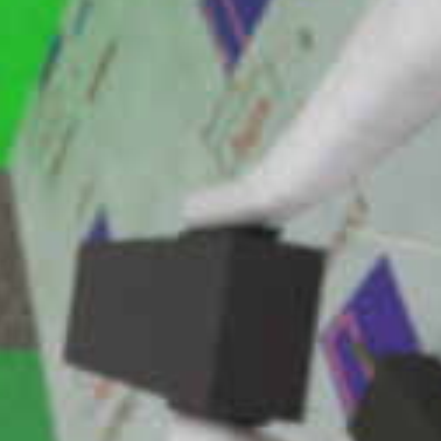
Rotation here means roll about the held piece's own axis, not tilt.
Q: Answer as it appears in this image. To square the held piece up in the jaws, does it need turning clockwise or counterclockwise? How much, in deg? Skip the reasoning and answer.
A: Counterclockwise, 4 deg
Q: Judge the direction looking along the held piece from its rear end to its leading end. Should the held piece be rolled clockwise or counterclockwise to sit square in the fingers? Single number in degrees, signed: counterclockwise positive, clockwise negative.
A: 4
